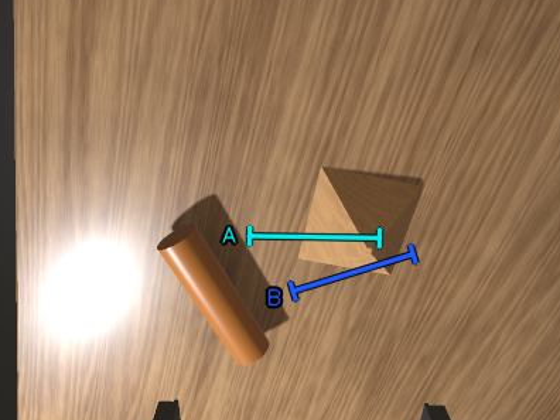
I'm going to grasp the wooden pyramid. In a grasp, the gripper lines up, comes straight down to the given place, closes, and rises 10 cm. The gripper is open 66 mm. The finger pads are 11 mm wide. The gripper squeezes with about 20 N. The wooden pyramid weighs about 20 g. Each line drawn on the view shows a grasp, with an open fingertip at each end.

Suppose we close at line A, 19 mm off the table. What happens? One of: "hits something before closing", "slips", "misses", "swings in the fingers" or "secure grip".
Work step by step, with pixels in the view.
Open fingertips: (249, 235) and (379, 237)
Way in: a finger hits the wooden pyramid at (383, 233).
Answer: hits something before closing
